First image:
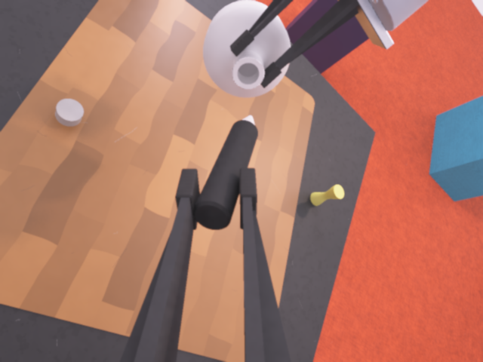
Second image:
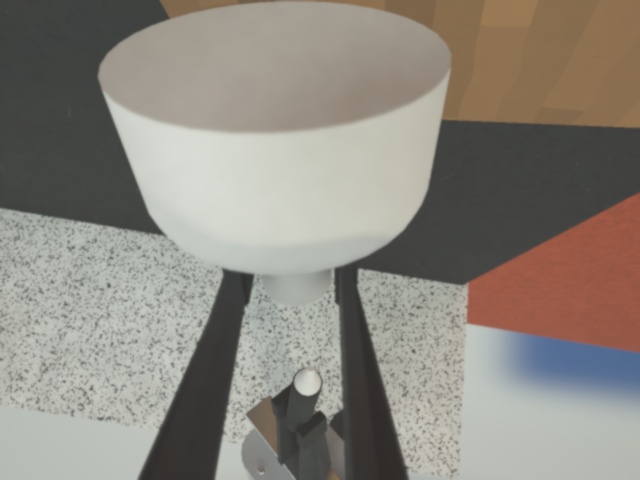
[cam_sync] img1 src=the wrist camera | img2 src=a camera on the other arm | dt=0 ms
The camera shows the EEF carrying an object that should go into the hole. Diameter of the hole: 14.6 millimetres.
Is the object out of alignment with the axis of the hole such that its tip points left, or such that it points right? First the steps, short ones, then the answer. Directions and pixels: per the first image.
Tip at [250, 117]
50 mm back along its center line: [228, 172]
If it were straight, that would be at [254, 172]
The difference has a component of 25.0 px left
At about 2.47 px/mm, that's 25.0 / 2.47 = 10.1 mm
Its rear end leans asin(10.1 / 50) = 12° that way, so its tip points right
Answer: right

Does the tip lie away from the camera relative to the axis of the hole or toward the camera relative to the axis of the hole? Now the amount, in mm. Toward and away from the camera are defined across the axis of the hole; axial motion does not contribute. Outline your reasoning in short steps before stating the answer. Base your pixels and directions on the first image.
The first image: tip at [250, 117], hole at [248, 73]
The second image: tip at [311, 368], hole at [297, 279]
Let g be the gap along the axis, d the offset away from the first image's camera, and s the offset to the right in the first image
s ≈ -0.5 mm
In the first image it looks 21.9 mm out along the axis: 0.32 g + 0.95 d = 21.9
In the second image it looks 36.9 mm out along the axis: 0.66 g - 0.39 d + 0.64 s = 36.9
Solving: g = 58.4 mm, d = 3.4 mm
Answer: away, 3.4 mm
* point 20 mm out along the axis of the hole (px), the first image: [249, 84]
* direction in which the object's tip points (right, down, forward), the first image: [0.19, -0.59, 0.78]
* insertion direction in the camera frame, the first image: [-0.01, -0.60, 0.80]
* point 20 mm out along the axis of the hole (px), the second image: [300, 317]
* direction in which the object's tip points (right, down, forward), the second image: [0.12, -0.61, -0.78]
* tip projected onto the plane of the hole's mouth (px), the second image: [305, 273]
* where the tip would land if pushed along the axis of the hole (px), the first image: [247, 78]
